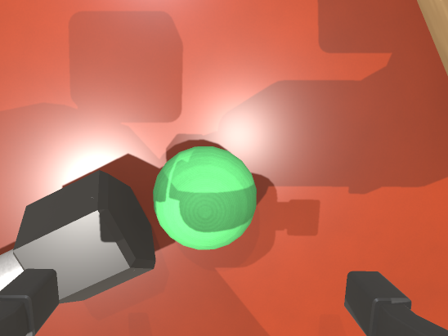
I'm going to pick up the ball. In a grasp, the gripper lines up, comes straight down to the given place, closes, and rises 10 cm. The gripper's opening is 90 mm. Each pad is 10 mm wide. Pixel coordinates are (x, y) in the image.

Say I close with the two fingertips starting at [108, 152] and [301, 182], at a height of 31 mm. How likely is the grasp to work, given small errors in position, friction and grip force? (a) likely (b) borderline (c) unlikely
b
